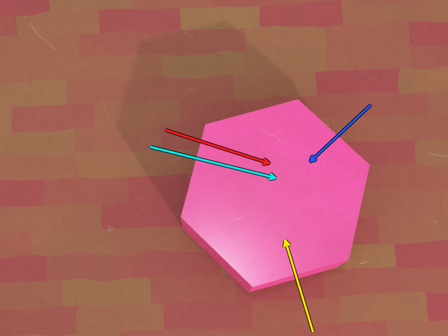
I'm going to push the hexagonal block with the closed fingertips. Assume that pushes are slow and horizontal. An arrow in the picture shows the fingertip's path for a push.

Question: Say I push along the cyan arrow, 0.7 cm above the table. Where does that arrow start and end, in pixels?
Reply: From (150, 147) to (275, 177)

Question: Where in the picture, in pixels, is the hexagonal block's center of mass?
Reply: (272, 197)

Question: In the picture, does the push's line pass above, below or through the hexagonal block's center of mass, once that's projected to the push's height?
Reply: Above it

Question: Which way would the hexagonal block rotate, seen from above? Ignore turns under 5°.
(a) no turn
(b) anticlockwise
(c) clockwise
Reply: c
